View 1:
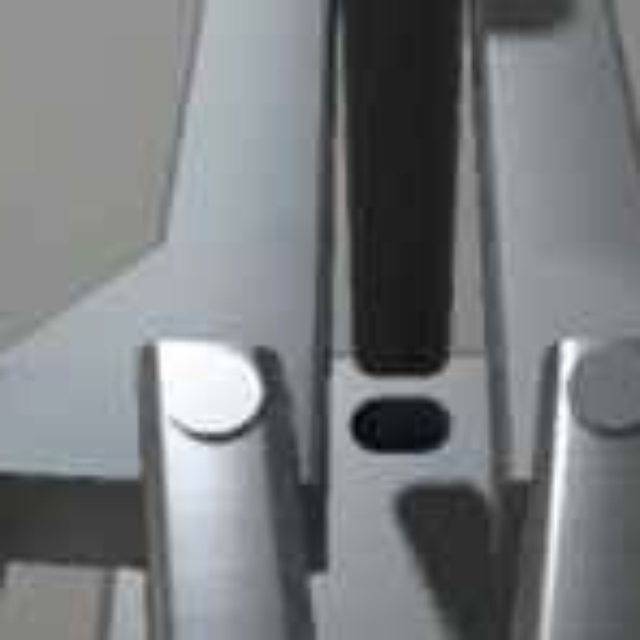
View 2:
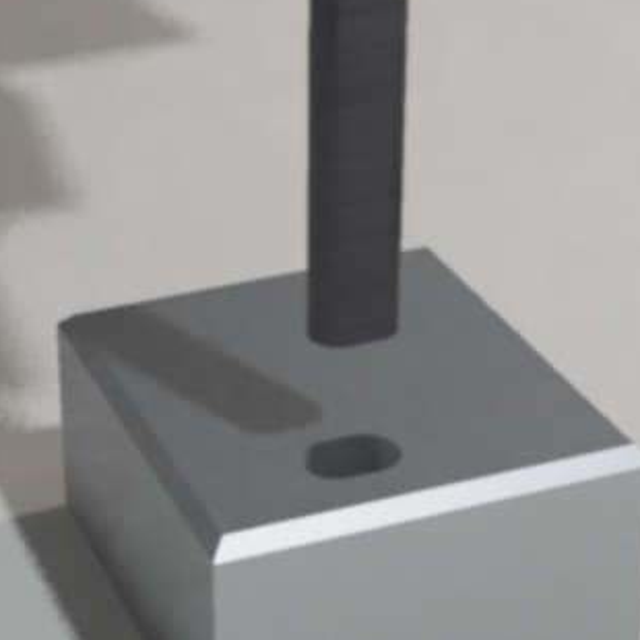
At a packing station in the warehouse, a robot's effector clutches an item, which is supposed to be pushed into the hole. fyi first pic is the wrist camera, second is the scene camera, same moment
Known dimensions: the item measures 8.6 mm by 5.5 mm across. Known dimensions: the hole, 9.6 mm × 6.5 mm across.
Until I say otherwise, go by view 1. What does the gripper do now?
It's lined up and straight, so guide it straight in.
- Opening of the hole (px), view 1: [400, 424]
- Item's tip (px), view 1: [401, 353]
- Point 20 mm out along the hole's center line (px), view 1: [401, 314]
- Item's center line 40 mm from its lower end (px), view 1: [402, 66]
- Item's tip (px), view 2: [352, 329]
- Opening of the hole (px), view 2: [350, 456]
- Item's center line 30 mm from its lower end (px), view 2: [358, 18]
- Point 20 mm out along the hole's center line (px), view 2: [353, 265]
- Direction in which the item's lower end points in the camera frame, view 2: [0.05, 0.90, 0.44]
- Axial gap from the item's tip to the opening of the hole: 13.5 mm
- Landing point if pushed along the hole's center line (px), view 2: [350, 456]
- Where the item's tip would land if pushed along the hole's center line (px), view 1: [400, 425]

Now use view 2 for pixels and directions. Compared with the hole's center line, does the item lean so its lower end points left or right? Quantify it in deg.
Left, 0.1°
